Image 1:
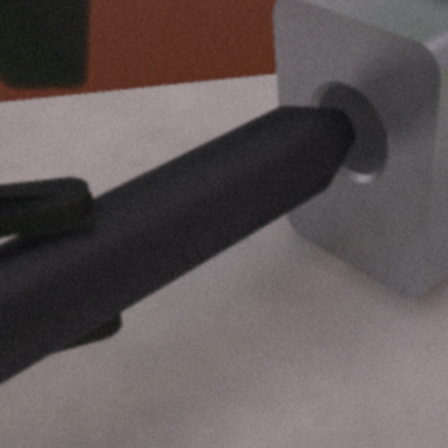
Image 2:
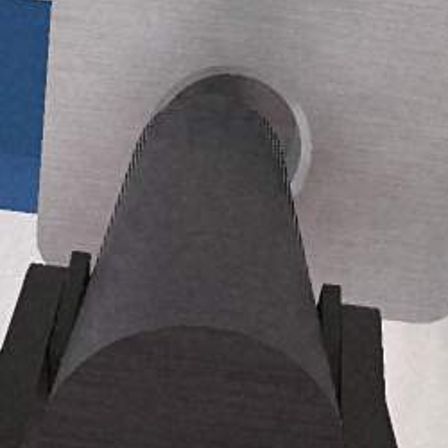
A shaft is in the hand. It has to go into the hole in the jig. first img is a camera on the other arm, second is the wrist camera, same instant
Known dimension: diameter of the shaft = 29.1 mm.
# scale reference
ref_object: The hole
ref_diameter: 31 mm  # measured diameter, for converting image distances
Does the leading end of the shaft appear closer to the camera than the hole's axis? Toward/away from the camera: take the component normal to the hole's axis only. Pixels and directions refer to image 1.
Yes

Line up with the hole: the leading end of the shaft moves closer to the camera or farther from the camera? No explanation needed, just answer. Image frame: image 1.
Farther

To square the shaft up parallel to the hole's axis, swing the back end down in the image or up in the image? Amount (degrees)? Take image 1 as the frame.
0 degrees

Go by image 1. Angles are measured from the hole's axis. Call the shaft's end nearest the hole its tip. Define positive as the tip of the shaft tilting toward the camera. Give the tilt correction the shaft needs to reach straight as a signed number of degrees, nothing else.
-2

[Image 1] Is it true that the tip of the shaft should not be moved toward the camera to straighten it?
Yes

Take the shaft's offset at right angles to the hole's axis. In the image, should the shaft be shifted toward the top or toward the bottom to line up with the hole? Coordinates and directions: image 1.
Toward the bottom
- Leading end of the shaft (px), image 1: [339, 128]
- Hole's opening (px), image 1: [347, 133]
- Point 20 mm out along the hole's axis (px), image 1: [303, 157]
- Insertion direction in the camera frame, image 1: [0.68, -0.46, 0.57]
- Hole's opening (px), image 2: [227, 150]
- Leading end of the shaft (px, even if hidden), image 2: [209, 149]
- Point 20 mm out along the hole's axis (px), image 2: [224, 172]
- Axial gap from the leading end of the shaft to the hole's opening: 4.2 mm
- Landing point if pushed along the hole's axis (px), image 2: [209, 145]
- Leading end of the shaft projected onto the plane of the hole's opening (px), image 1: [348, 123]

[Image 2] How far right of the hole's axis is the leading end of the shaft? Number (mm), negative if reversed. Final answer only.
-3.6

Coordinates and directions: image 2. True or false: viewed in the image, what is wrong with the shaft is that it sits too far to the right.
False

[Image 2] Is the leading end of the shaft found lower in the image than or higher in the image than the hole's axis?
Higher

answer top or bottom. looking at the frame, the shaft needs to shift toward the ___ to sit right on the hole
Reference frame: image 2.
bottom
